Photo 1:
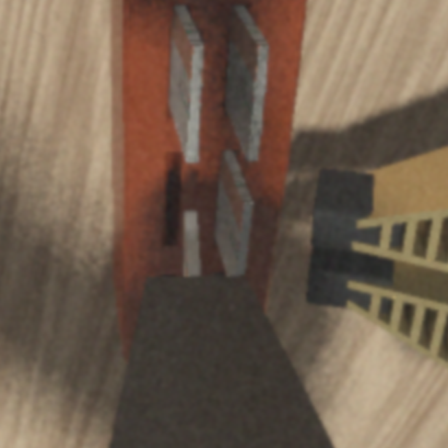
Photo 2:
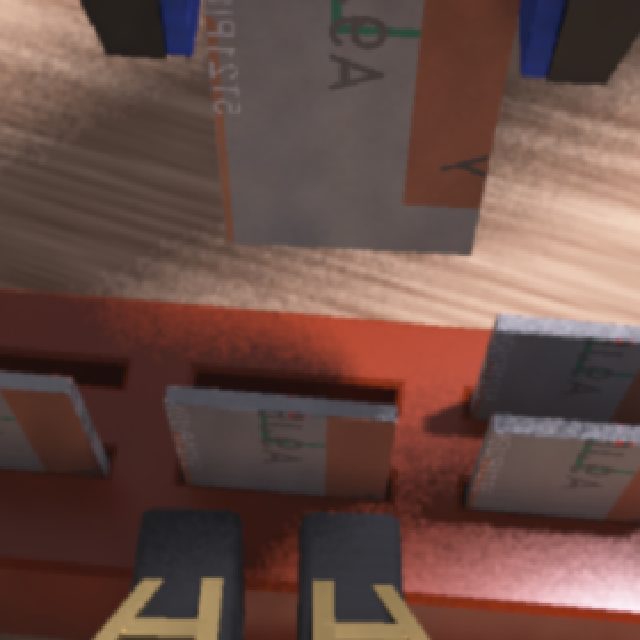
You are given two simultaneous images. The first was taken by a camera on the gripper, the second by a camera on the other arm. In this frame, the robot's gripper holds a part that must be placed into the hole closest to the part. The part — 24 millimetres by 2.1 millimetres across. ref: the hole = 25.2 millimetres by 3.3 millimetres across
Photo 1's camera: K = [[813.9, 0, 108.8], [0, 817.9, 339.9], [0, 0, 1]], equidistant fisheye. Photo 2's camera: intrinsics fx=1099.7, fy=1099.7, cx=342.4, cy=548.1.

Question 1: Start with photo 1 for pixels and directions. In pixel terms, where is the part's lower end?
(189, 262)

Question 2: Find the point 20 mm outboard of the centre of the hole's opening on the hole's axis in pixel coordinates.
(187, 256)

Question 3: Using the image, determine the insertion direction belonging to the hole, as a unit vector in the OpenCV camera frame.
[-0.08, -0.68, 0.73]

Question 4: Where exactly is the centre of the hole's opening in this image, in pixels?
(173, 202)

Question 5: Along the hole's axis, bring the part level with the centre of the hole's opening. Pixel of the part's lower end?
(169, 181)

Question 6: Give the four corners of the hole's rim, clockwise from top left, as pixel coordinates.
(168, 154), (183, 153), (178, 247), (164, 247)

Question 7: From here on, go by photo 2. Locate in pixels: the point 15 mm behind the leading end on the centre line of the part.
(355, 121)

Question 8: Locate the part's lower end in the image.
(349, 242)

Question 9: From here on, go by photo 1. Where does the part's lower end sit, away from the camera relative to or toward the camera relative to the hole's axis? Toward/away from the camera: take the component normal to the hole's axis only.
toward

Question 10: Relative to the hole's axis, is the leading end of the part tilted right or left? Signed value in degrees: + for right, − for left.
7

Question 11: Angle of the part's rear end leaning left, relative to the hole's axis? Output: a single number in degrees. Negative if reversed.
7

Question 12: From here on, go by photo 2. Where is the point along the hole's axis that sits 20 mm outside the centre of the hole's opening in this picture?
(292, 299)

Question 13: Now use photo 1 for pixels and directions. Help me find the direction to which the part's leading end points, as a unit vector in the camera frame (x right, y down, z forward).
[0.05, -0.69, 0.72]

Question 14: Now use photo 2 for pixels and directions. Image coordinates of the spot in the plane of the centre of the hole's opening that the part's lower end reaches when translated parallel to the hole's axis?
(341, 383)

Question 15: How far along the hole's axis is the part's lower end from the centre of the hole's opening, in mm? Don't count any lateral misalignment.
29.2 mm

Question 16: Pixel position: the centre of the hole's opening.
(295, 388)

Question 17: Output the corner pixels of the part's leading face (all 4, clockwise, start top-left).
(228, 228), (471, 241), (471, 257), (226, 244)

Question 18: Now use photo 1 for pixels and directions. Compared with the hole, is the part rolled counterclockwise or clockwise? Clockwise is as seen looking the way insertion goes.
counterclockwise

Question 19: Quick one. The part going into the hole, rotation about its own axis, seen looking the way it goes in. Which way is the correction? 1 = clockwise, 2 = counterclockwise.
1

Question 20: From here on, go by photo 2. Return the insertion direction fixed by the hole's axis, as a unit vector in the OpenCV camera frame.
[-0.03, 0.33, 0.94]

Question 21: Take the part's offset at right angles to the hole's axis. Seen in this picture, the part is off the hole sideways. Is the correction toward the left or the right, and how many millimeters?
Toward the left, 5.7 mm
